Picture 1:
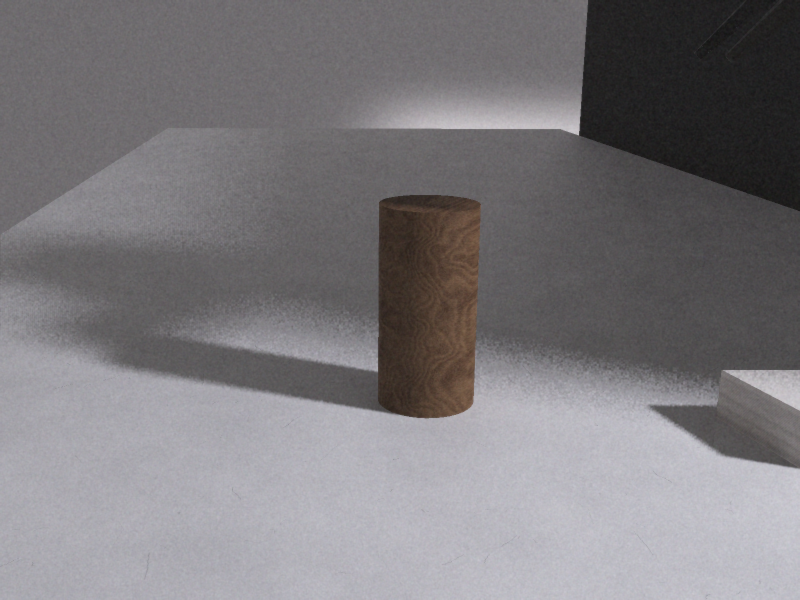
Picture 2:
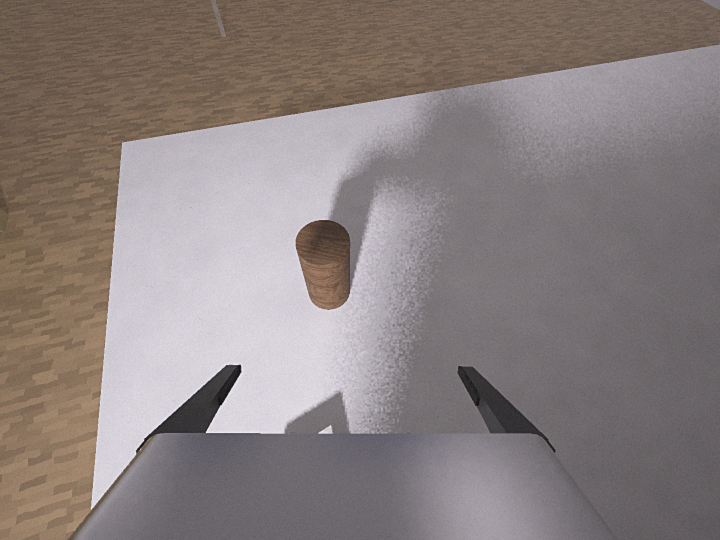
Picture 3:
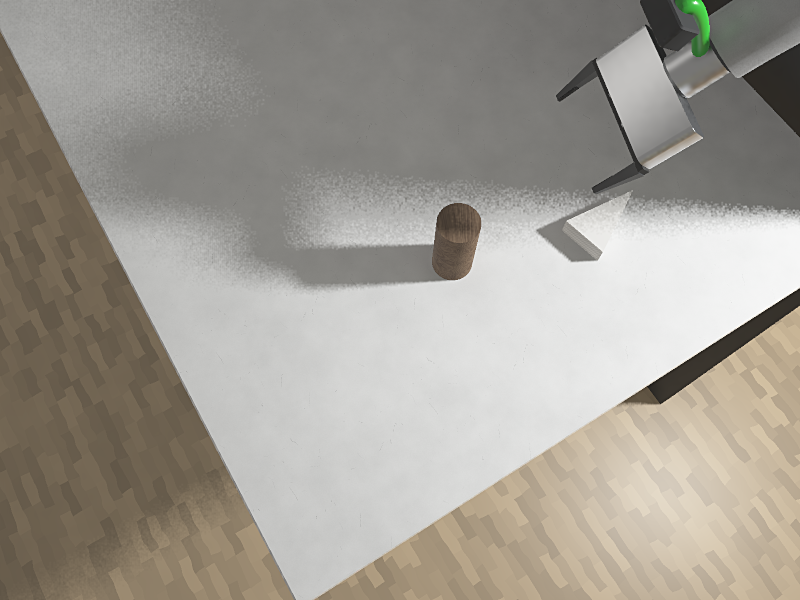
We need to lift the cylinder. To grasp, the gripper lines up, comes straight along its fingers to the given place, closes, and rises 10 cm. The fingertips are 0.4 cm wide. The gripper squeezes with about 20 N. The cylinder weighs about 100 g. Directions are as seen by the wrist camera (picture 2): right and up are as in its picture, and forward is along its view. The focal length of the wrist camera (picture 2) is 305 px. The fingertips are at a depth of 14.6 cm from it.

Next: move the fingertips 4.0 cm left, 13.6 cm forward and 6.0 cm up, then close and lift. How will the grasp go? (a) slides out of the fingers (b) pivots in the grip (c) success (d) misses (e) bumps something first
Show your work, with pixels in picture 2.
Open fingertips: (255, 254) and (367, 256)
Their height above the table: 7.3 cm
Way in: clear.
The fingers overlap it by 3.3 cm from their tips.
Width at the pads: 4.7 cm
Once gripped, the pads press on it about 10° from head-on.
Weight: about 100 g
Center of mass: (326, 269)
The pads can hold that.
Answer: c
